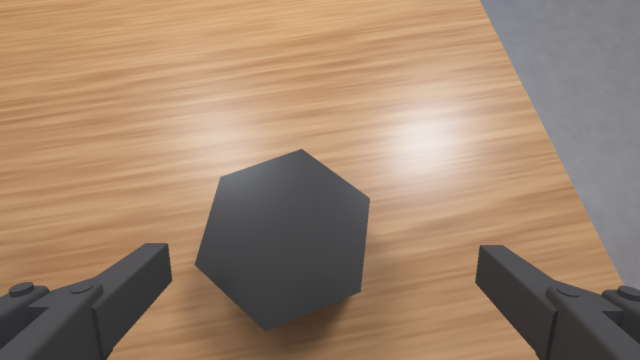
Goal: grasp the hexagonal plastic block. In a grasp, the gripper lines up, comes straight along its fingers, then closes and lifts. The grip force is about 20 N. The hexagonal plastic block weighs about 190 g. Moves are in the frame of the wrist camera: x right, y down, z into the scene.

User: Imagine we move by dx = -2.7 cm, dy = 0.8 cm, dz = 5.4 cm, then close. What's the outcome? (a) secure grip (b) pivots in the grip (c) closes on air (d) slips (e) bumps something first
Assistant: a

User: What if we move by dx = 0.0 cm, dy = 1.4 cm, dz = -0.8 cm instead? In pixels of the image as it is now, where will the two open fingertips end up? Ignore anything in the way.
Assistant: (158, 311) and (489, 314)

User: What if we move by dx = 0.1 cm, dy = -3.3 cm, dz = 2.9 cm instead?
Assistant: (202, 172) and (447, 173)

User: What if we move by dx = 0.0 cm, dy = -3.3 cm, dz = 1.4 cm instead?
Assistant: (187, 170) and (459, 171)

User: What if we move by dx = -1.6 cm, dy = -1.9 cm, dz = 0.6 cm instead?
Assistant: (137, 206) and (427, 207)
